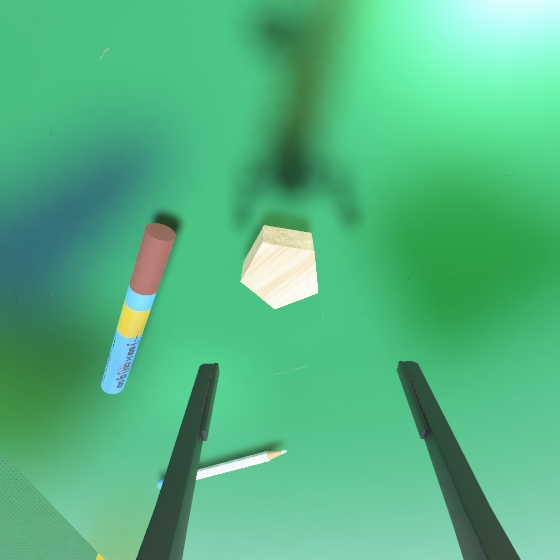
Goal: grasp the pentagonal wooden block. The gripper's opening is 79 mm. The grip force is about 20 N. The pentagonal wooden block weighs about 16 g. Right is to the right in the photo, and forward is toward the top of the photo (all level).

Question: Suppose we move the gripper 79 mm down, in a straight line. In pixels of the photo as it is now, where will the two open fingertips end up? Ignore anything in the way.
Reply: (237, 270) and (362, 268)

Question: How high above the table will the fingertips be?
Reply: -8 mm

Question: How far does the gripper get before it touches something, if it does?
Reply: About 72 mm
